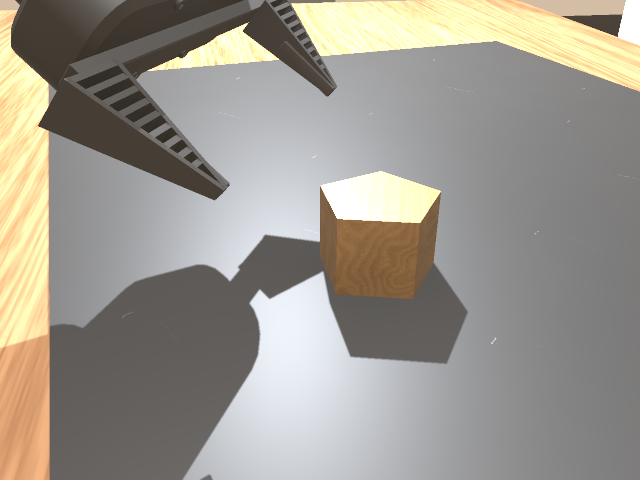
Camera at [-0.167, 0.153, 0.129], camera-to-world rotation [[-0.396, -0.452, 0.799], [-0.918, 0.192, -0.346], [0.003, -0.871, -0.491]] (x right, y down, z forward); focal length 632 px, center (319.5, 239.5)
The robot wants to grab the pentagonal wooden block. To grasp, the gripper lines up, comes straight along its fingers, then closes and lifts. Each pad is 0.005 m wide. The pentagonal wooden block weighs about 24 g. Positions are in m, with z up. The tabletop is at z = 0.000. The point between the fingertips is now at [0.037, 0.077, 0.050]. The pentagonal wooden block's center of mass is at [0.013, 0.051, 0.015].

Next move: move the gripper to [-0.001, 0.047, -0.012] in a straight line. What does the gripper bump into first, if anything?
The table
